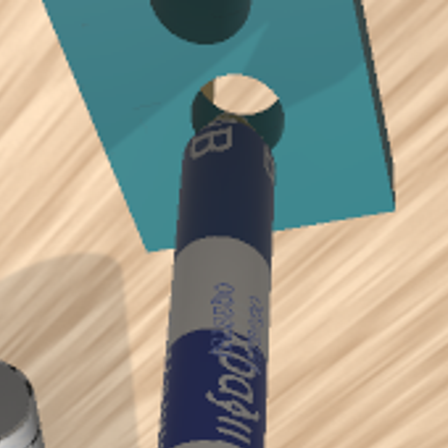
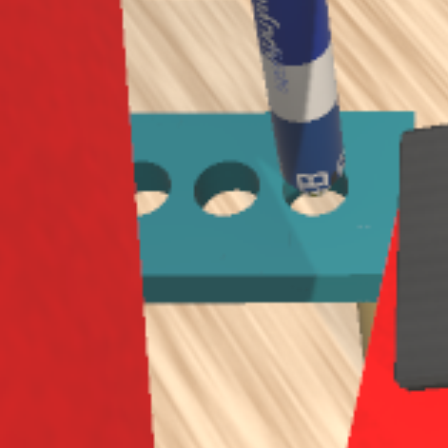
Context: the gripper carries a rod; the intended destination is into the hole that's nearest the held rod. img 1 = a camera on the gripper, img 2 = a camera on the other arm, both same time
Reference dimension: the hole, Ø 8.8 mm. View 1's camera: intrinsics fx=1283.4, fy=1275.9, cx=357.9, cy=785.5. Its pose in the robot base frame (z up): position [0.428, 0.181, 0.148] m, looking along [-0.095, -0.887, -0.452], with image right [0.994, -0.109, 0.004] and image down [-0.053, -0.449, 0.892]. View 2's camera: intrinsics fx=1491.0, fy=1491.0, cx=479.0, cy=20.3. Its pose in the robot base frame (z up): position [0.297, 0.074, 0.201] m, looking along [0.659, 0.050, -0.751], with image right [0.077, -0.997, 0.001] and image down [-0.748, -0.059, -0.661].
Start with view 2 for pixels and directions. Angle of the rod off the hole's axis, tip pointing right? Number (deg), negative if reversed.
0
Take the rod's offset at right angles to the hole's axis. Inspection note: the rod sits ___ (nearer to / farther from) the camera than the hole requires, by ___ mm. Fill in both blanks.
Nearer to, 0.6 mm
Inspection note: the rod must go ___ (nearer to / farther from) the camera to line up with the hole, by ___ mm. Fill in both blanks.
Farther from, 0.6 mm
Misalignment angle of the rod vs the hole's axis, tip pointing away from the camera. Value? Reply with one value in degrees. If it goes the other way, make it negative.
0
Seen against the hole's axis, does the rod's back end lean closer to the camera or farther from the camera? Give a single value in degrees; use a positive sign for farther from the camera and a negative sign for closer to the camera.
0
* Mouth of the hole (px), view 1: [237, 119]
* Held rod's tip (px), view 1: [231, 129]
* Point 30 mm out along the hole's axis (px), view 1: [224, 355]
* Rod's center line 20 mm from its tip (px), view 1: [221, 282]
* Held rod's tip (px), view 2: [315, 186]
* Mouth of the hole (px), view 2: [315, 187]
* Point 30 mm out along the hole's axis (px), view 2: [294, 40]
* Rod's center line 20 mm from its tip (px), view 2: [302, 91]
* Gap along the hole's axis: 1.2 mm
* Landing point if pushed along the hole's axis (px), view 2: [316, 191]
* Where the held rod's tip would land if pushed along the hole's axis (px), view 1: [231, 121]
